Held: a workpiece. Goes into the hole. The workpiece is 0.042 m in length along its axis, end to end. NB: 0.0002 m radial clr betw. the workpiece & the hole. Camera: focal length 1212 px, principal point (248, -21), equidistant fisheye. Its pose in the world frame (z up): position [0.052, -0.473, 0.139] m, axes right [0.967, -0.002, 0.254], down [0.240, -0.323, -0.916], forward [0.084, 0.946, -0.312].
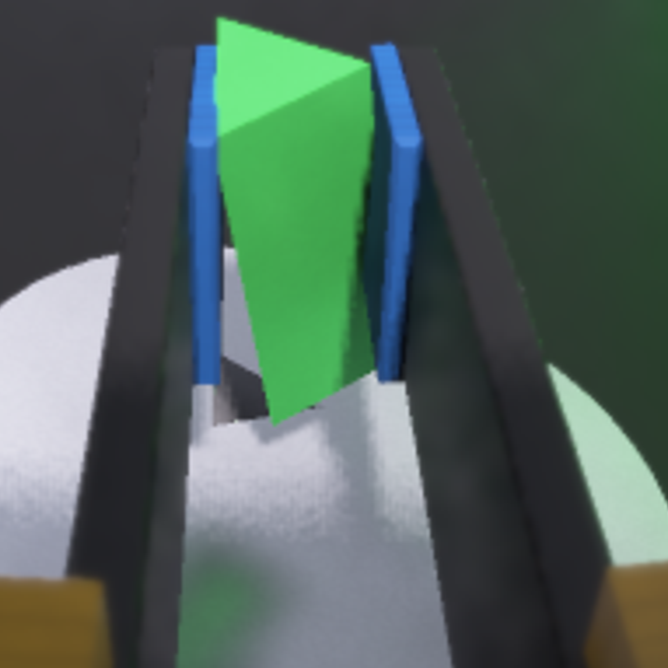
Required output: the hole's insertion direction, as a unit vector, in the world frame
[0.00, 0.00, -1.00]
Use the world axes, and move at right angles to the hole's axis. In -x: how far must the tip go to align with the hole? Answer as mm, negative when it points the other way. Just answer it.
3
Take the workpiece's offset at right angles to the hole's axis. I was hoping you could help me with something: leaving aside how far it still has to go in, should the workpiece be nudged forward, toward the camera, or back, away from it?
back
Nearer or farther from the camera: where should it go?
farther
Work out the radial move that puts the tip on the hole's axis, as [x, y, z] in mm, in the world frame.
[-2.6, 13.3, 0.0]
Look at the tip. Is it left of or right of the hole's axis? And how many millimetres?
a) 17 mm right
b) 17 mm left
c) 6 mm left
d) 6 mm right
d
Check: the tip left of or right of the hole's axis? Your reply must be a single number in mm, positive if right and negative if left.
6
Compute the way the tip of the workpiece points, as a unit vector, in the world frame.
[0.36, 0.33, -0.87]
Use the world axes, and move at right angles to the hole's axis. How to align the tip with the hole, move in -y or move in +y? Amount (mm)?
+y, 13 mm
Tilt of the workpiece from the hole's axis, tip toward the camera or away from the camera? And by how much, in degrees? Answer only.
away, 25 deg
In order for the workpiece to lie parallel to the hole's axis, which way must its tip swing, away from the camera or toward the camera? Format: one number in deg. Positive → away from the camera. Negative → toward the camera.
-25
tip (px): (311, 367)
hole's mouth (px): (249, 392)
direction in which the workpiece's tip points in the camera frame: [0.12, 0.78, 0.62]
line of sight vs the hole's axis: 53 deg
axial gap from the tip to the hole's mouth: 15 mm
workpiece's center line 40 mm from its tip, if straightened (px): (435, 14)
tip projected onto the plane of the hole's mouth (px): (273, 470)
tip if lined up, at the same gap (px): (283, 291)
